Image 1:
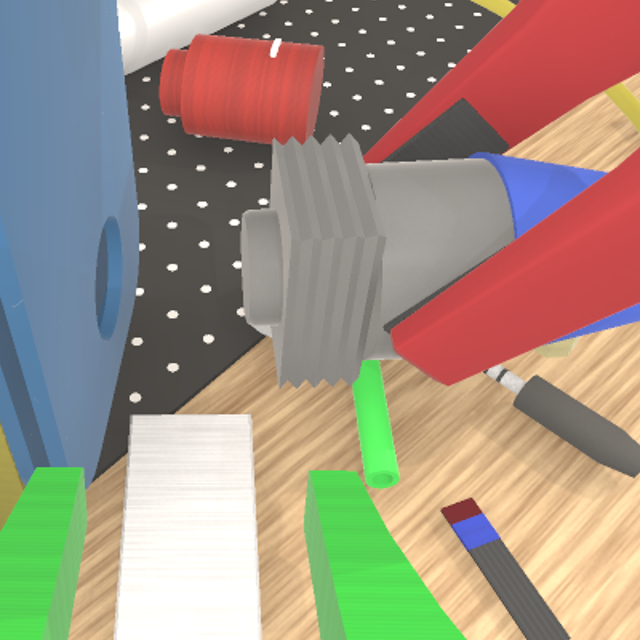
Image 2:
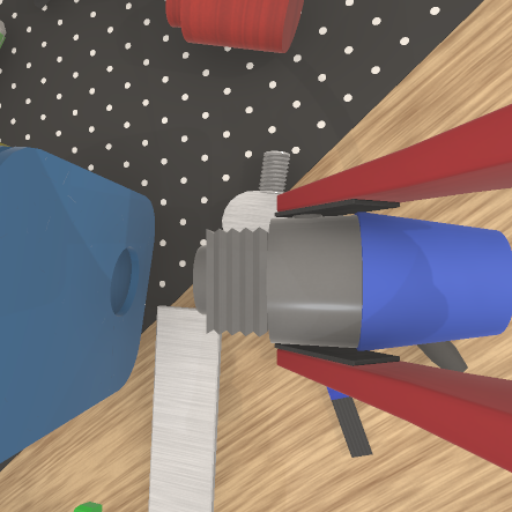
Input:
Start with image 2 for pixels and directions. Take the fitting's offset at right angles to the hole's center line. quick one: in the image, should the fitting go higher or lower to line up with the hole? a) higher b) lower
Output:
b
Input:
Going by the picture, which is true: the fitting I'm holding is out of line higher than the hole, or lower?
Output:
higher
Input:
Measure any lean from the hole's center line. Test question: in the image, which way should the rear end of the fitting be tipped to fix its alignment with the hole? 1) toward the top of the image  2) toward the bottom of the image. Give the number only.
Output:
2
